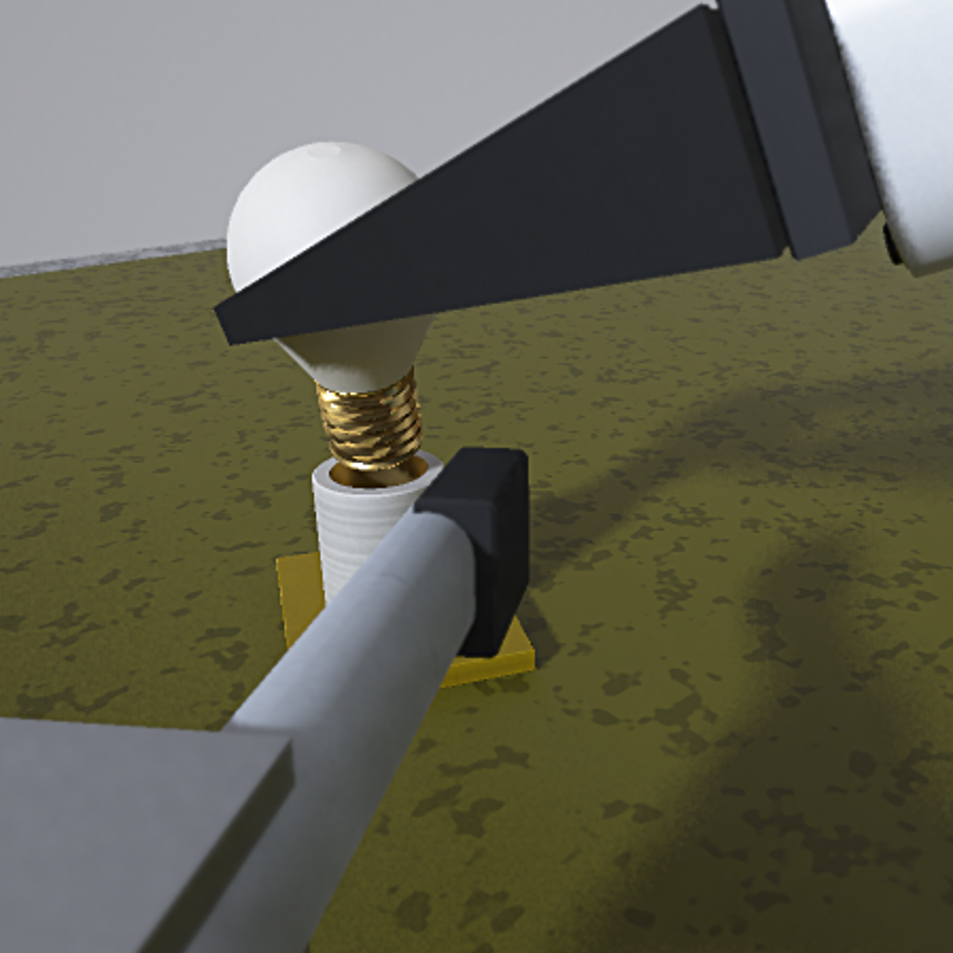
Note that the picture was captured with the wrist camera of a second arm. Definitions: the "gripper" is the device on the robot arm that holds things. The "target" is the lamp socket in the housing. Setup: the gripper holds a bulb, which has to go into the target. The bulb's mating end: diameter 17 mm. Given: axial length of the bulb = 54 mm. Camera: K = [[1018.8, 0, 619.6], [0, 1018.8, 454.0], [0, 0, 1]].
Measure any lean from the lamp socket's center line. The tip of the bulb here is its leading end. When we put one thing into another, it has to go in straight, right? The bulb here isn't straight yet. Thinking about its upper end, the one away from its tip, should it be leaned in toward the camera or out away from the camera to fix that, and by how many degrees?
Out away from the camera, 16 degrees.
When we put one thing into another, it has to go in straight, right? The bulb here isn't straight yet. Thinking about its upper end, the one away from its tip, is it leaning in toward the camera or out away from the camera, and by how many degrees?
In toward the camera, 16 degrees.
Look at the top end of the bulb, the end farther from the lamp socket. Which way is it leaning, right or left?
Left
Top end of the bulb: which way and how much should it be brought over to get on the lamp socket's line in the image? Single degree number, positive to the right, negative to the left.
4°
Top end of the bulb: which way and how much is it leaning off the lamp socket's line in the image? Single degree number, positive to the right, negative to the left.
-4°
